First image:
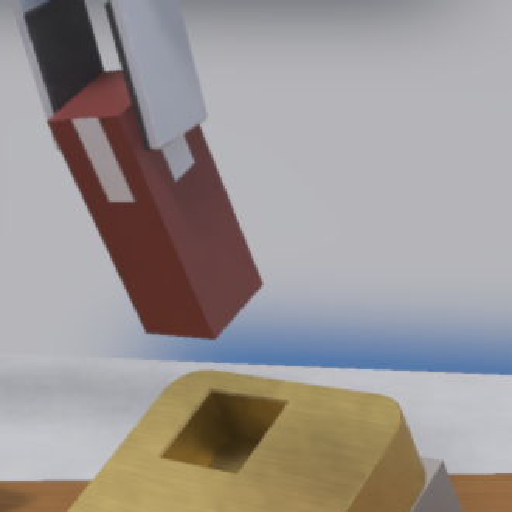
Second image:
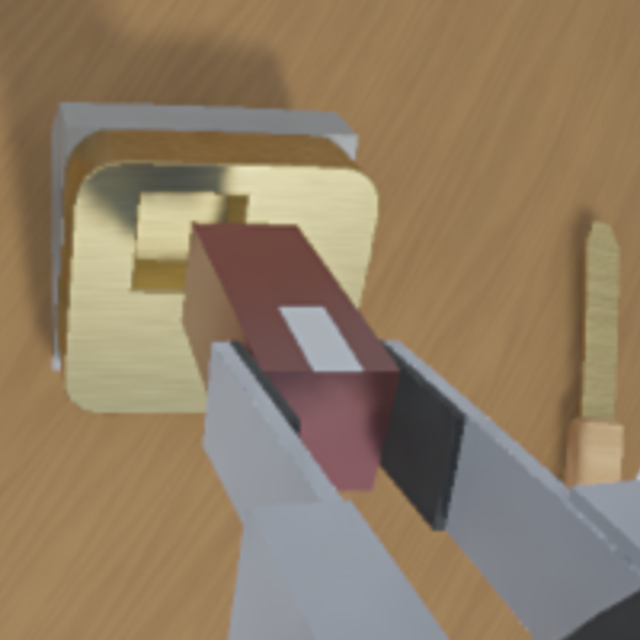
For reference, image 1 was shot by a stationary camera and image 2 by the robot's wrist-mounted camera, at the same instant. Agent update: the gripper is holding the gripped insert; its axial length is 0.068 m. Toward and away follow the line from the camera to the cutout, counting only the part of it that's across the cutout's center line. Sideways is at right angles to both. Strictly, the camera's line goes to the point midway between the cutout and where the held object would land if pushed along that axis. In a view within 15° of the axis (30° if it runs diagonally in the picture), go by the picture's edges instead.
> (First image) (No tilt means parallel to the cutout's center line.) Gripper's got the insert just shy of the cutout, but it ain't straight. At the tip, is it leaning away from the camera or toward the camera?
Toward
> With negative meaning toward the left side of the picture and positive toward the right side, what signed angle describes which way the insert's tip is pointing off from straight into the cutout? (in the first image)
-1.9°
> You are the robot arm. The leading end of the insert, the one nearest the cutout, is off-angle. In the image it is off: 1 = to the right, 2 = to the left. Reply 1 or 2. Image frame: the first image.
2
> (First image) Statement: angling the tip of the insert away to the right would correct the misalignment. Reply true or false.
true
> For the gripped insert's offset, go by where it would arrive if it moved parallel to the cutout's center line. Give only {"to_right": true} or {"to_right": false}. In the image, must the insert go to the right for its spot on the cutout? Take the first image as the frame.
{"to_right": false}
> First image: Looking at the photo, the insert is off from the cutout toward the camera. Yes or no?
No
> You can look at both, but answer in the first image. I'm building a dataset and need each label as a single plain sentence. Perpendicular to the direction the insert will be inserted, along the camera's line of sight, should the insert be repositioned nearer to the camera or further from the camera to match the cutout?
It should be repositioned nearer to the camera.
